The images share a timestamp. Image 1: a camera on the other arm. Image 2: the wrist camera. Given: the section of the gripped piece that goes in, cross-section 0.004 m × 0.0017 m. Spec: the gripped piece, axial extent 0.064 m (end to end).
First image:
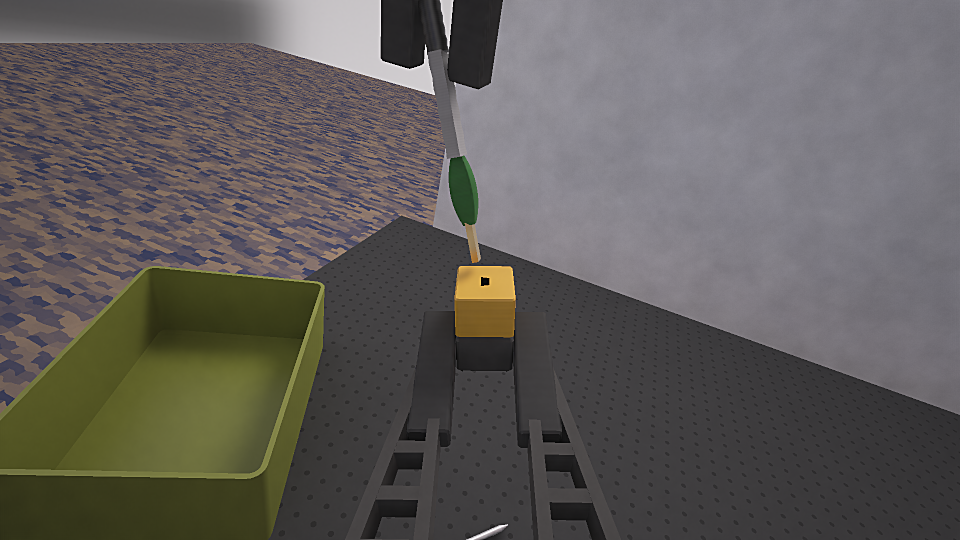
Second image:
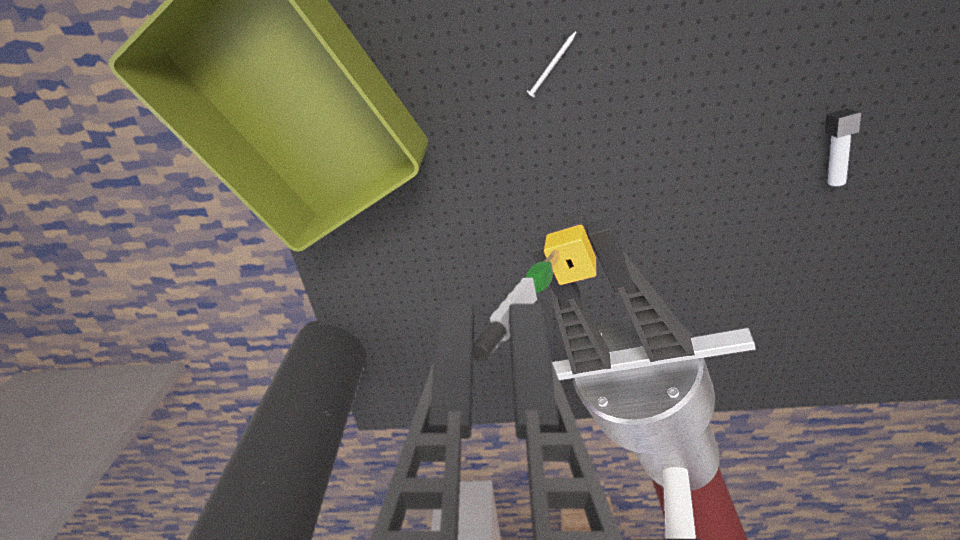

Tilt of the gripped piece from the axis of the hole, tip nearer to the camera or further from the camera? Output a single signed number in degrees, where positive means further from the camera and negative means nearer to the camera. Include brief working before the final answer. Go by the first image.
If it were straight, the gripped piece would be seen about 62° from end-on
It's seen about 75° from end-on
Its back end leans 75 - 62 = 13° further from the camera, so its tip points nearer to the camera
So: -13
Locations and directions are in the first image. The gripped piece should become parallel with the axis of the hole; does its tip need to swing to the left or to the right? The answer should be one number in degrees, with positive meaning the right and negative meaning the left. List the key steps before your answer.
Tip at (476, 260)
50 mm back along its center line: (440, 64)
If it were straight, that would be at (476, 58)
The difference has a component of 38.0 px to the left
At about 4.34 px/mm, that's 38.0 / 4.34 = 8.8 mm
Its back end leans asin(8.8 / 50) = 10° that way, so its tip points to the right
So: -10
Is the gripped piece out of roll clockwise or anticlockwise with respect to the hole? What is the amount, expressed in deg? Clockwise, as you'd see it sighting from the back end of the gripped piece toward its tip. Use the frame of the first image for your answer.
Clockwise, 10 degrees
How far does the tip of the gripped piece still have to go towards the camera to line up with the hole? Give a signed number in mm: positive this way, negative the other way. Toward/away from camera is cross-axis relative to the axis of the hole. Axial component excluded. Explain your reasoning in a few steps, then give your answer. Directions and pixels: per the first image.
The first image: tip at (476, 260), hole at (485, 281)
The second image: tip at (557, 254), hole at (570, 263)
Let g be the gap along the axis, d the offset away from the first image's camera, and s the offset to the right in the first image
s ≈ -2.2 mm
In the first image it looks 5.6 mm out along the axis: 0.86 g + 0.51 d + 0.01 s = 5.6
In the second image it looks -3.1 mm out along the axis: 0.57 g - 0.75 d - 0.34 s = -3.1
Solving: g = 2.4 mm, d = 7.0 mm
So: +7.0
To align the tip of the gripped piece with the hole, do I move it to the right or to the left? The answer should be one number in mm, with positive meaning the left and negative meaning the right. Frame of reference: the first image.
-2.2
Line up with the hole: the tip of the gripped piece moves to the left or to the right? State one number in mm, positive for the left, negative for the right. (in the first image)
-2.2
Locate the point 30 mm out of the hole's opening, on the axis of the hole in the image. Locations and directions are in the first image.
(485, 168)
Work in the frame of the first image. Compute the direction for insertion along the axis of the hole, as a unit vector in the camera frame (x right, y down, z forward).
[0.00, 0.88, 0.47]
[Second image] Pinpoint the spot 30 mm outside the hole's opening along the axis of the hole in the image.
(565, 315)
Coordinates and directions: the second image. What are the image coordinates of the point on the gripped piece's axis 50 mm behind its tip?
(501, 325)
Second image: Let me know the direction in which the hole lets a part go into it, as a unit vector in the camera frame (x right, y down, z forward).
[0.21, -0.56, 0.80]
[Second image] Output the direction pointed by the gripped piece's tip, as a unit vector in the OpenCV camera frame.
[0.45, -0.42, 0.79]
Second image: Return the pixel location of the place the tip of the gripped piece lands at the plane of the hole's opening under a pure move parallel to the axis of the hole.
(557, 250)
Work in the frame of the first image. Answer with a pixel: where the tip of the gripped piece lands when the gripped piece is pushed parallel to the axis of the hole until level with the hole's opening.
(476, 268)
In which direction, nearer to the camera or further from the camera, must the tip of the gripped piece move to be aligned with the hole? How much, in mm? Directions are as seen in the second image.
Further, 5.3 mm
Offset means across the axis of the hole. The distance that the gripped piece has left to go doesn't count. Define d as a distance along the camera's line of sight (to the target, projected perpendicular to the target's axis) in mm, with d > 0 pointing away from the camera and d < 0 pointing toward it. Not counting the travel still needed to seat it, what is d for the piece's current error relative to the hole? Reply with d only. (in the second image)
-5.3
